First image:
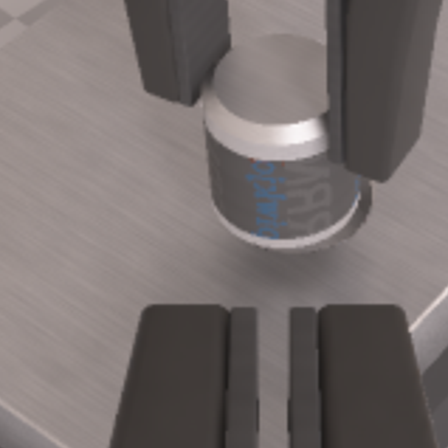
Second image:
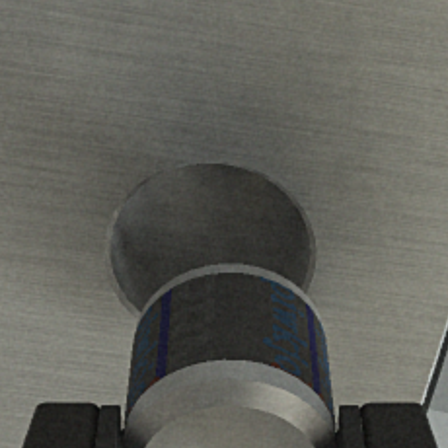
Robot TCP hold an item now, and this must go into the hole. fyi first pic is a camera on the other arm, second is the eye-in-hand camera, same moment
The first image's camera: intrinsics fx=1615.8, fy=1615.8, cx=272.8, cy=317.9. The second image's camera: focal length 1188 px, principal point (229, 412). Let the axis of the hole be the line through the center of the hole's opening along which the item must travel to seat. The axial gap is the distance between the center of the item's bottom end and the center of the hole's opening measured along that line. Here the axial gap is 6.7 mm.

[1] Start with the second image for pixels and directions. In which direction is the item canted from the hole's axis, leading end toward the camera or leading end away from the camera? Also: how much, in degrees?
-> 0.0°
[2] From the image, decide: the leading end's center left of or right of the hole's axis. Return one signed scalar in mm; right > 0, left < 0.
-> 3
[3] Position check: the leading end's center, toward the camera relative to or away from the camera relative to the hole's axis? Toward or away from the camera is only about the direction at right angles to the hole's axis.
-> away
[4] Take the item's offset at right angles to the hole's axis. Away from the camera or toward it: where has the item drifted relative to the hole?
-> Away from it
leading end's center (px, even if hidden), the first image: (285, 200)
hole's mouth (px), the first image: (297, 192)
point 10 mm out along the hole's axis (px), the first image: (295, 151)
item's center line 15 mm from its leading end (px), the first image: (282, 135)
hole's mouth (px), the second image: (210, 257)
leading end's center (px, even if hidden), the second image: (229, 337)
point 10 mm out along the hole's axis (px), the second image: (209, 300)
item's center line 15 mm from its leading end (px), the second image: (229, 410)
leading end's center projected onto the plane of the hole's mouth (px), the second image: (229, 308)
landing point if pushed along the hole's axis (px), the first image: (287, 227)
